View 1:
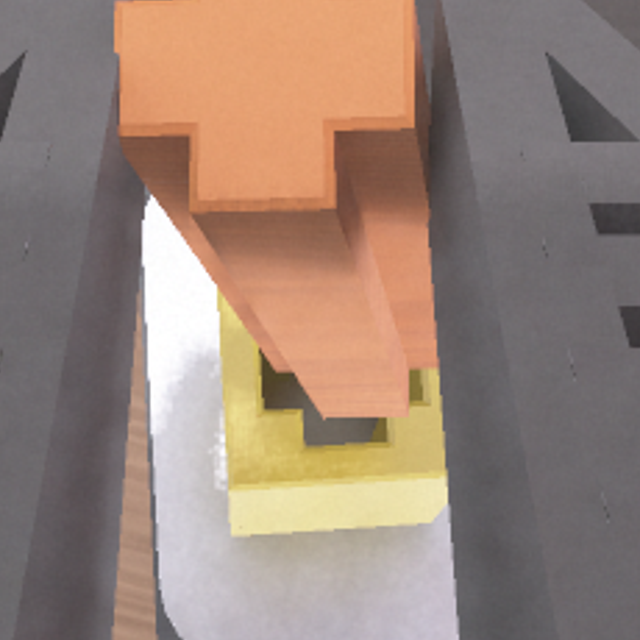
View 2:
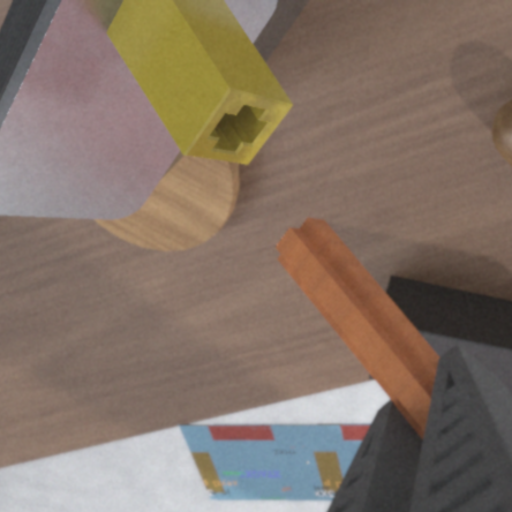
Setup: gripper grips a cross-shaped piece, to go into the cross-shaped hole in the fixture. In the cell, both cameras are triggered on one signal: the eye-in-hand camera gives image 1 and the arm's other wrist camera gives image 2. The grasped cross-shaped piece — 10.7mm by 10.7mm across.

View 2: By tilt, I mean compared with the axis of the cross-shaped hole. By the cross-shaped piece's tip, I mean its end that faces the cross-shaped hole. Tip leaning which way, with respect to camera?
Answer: Away from the camera.
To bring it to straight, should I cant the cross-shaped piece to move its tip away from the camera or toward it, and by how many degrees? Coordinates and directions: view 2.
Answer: Tip toward the camera, 4.5°
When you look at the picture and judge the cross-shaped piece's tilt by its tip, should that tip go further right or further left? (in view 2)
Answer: The tip should go further right.
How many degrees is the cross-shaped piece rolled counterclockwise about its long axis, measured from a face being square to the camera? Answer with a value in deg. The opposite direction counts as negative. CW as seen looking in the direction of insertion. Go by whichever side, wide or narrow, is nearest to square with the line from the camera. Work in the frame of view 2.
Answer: +26.1
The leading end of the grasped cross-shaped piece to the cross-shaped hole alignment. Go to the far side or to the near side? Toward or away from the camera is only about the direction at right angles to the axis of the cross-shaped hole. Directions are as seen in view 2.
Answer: Far side
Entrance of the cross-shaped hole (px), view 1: (340, 363)
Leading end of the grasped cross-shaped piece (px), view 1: (366, 328)
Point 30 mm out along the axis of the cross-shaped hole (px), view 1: (364, 268)
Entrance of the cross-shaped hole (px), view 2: (240, 130)
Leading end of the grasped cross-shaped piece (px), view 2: (299, 238)
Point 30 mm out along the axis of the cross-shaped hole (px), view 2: (317, 250)
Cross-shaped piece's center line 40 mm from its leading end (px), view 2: (428, 394)
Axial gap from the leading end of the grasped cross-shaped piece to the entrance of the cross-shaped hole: 27.1 mm
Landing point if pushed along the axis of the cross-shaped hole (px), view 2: (229, 128)
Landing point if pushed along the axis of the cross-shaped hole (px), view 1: (344, 403)
